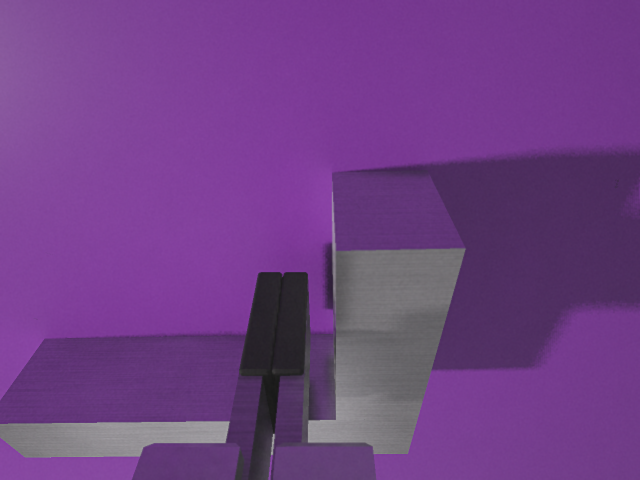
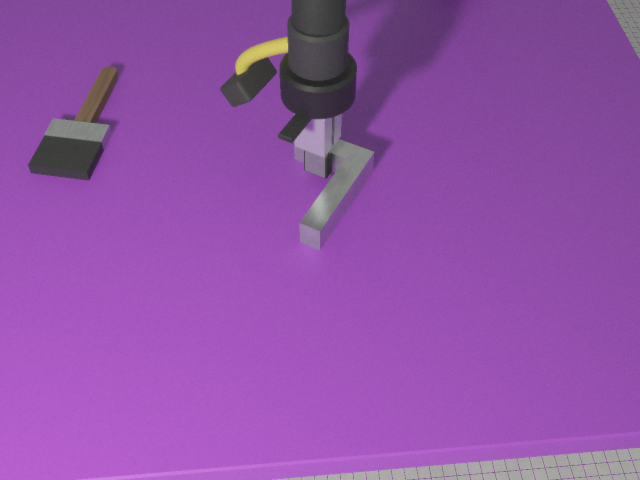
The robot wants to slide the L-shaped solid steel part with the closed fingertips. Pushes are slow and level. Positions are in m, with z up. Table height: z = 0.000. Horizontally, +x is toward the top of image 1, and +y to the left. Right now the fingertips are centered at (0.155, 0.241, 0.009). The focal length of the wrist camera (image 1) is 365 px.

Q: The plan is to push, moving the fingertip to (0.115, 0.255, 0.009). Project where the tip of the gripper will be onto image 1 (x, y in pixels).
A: (253, 386)

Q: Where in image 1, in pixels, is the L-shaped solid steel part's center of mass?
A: (262, 368)

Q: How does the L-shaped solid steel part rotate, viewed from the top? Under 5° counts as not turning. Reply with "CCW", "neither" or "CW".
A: neither
